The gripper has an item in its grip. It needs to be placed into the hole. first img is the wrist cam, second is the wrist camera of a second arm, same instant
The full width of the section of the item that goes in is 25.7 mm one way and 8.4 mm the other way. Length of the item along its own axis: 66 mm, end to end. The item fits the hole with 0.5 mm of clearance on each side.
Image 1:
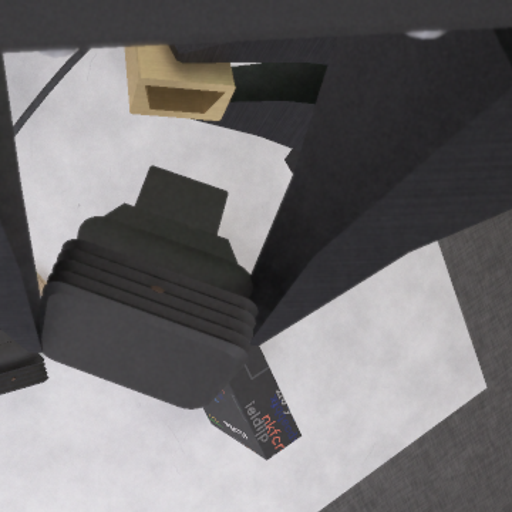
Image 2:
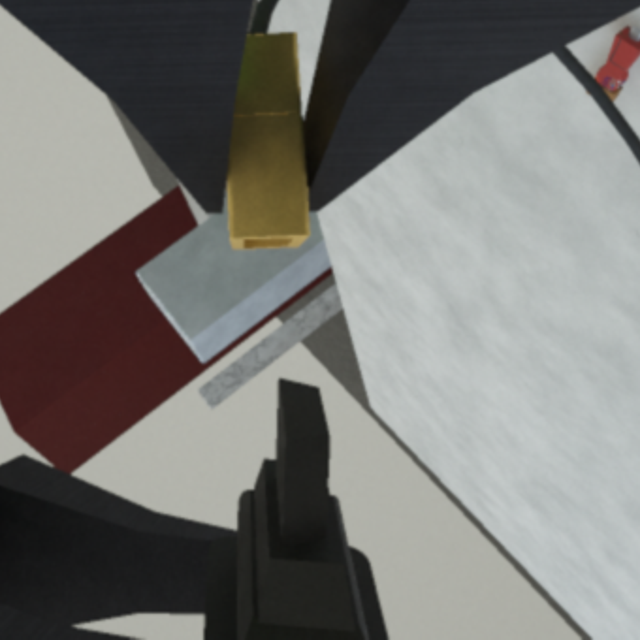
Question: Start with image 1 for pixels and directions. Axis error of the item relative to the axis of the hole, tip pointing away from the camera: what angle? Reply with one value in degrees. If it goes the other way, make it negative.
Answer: +12

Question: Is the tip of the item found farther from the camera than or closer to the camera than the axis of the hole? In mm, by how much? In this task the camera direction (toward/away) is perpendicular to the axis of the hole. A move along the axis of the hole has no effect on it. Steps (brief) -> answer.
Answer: Image 1: tip at [185, 187], hole at [181, 100]
Image 2: tip at [303, 407], hole at [267, 243]
Let g be the gap along the axis, d the offset away from image 1's camera, and s the offset to the right in image 1
s ≈ -2.3 mm
In image 1 it looks 25.4 mm out along the axis: 0.68 g + 0.73 d + 0.01 s = 25.4
In image 2 it looks 32.3 mm out along the axis: 1.0 g - 0.03 d - 0.07 s = 32.3
Solving: g = 32.3 mm, d = 4.8 mm
Answer: farther, 4.8 mm

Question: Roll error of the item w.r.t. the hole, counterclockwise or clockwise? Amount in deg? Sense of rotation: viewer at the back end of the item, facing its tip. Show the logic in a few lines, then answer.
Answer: Across its tip, its midline runs from [151, 175] to [220, 199]
Matched to the hole, that would run from [151, 175] to [220, 199]
So it's rolled about 0°
Answer: 0 degrees

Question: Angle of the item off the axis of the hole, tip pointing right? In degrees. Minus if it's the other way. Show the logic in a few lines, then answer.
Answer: Tip at [185, 187]
50 mm back along its center line: [145, 309]
If it were straight, that would be at [204, 328]
The difference has a component of 54.8 px left
At about 3.68 px/mm, that's 54.8 / 3.68 = 14.9 mm
Its back end leans asin(14.9 / 50) = 17° that way, so its tip points right
Answer: +17
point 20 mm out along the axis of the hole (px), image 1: [187, 145]
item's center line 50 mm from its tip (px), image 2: [294, 625]
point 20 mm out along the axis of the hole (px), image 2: [272, 343]
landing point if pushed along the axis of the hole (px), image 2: [293, 242]
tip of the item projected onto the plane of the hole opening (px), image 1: [175, 112]
